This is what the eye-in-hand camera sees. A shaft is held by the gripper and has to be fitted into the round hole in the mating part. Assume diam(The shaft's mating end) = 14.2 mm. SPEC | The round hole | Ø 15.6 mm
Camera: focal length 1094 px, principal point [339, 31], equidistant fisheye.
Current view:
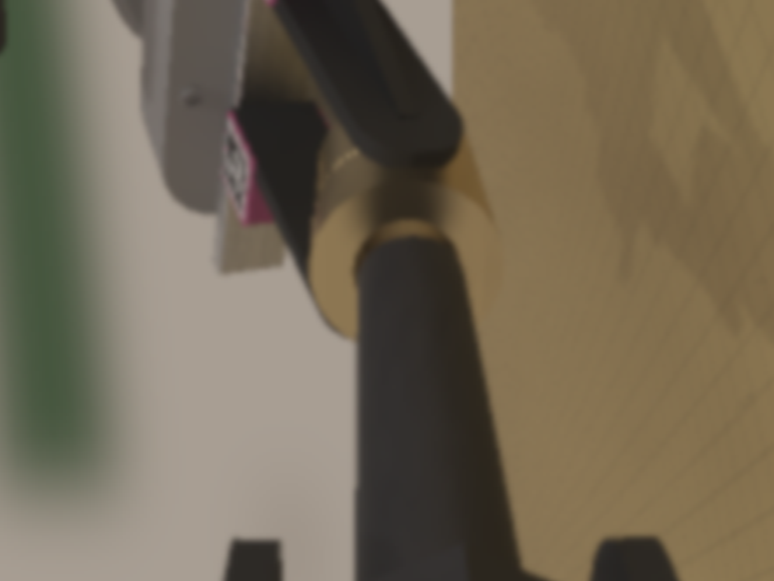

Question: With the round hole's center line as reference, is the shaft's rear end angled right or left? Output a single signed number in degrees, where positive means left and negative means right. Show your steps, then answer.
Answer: Leading end at [411, 279]
50 mm back along its center line: [433, 516]
If it were straight, that would be at [435, 515]
The difference has a component of 2.9 px left
At about 11.09 px/mm, that's 2.9 / 11.09 = 0.3 mm
Its rear end leans asin(0.3 / 50) = 0° that way
Final answer: 0
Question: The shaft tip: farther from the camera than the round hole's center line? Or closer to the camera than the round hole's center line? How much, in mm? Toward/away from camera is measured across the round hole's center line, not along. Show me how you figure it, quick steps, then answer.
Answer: Leading end at [411, 279], round hole at [407, 270]
Gap along the axis ≈ 11.1 mm
Pushed straight in, it lands at [407, 245]
Its miss has a component of 25.6 px closer to the camera
Scale that way ≈ 6.38 px/mm
Offset = 25.6 / 6.38 = 4.0 mm
Final answer: 4.0 mm closer
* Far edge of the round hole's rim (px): [412, 318]
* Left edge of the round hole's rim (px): [352, 276]
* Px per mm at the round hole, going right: 7.1
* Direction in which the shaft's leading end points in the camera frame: [0.02, -0.23, 0.97]
